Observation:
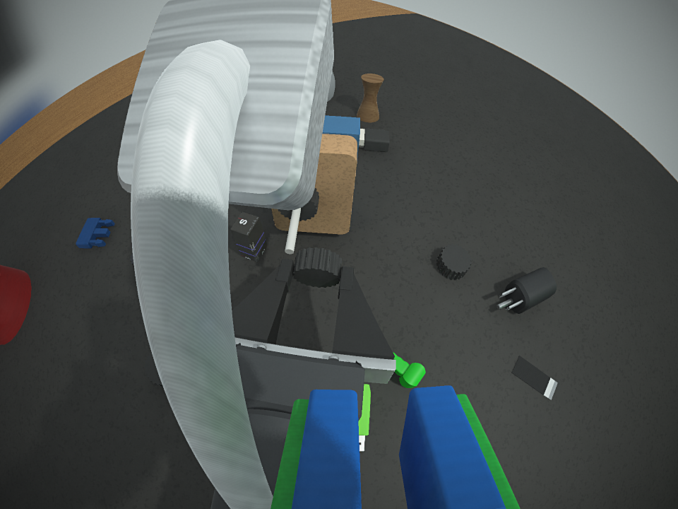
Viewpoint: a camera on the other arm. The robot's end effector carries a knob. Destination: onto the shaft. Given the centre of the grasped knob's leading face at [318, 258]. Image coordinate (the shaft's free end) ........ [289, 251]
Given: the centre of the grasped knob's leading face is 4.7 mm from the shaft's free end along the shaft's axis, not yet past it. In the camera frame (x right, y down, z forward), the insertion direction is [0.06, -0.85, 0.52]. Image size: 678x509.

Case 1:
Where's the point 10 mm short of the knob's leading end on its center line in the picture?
[316, 272]
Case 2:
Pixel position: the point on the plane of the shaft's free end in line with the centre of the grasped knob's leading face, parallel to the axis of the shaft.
[319, 252]
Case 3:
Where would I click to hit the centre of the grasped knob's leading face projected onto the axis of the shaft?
[288, 257]
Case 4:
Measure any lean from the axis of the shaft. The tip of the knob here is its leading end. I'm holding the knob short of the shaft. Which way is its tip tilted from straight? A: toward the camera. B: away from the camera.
A
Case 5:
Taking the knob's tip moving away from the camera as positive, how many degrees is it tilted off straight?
-4°
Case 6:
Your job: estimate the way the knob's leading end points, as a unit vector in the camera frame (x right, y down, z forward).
[0.09, -0.88, 0.47]
